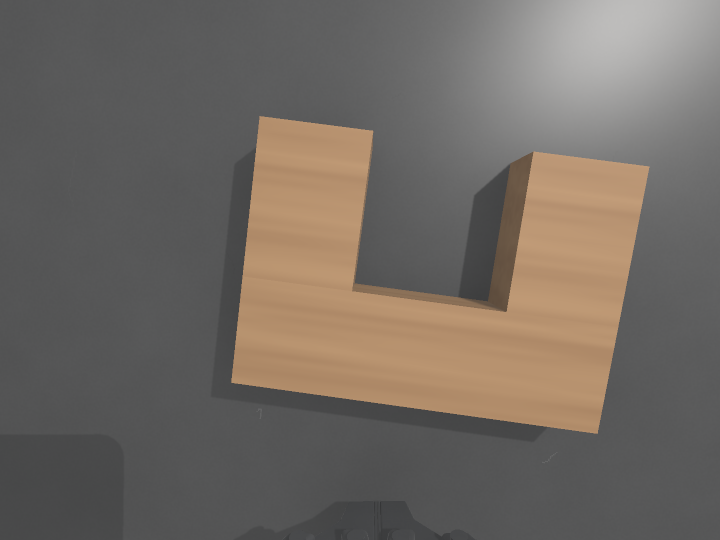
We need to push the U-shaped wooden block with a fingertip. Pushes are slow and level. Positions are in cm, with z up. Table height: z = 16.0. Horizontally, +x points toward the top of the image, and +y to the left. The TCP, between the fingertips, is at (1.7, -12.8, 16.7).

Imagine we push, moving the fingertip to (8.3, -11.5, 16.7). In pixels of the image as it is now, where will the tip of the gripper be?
(332, 300)

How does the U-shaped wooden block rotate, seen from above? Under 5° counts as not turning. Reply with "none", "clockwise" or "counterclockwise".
clockwise
